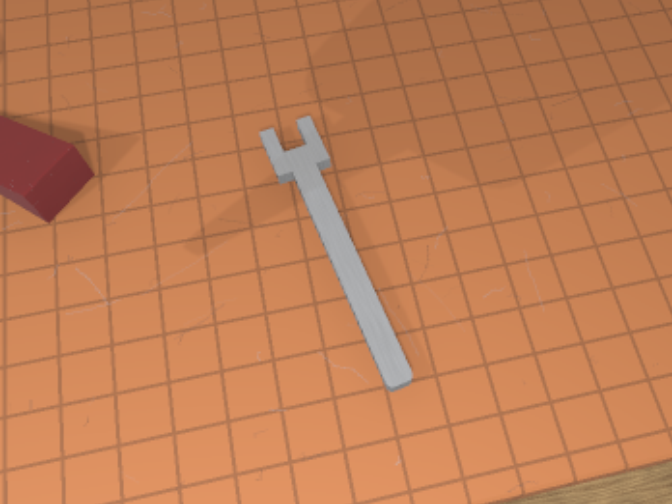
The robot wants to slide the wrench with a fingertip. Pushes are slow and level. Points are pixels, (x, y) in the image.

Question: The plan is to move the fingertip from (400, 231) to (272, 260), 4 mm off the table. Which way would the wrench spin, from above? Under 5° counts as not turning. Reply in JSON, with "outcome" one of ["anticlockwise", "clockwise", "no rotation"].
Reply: {"outcome": "clockwise"}
